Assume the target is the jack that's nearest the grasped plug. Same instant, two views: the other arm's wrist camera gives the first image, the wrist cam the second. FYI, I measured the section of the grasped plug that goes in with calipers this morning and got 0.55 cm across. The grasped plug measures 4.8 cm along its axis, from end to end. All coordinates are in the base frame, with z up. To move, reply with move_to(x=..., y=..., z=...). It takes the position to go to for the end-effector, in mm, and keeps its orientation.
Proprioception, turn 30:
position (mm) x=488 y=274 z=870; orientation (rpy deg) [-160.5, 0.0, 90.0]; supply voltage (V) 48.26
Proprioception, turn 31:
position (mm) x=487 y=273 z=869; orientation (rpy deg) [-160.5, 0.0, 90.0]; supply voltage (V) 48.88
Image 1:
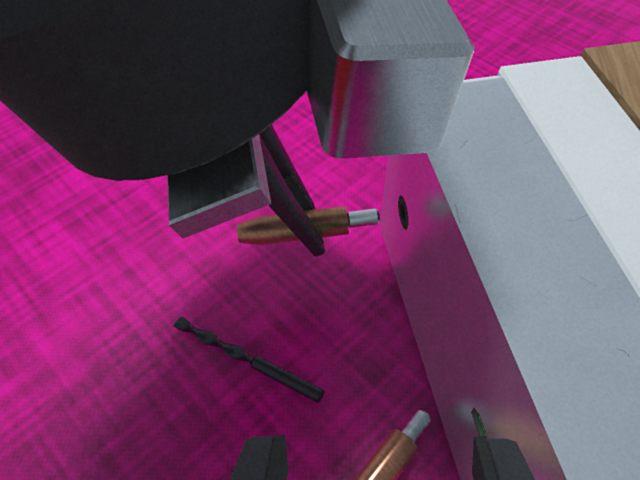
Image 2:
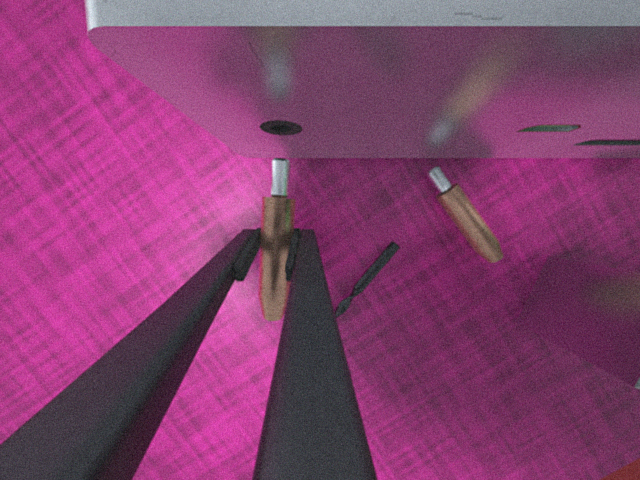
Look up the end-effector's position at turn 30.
x=488 y=274 z=870

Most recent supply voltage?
48.88 V
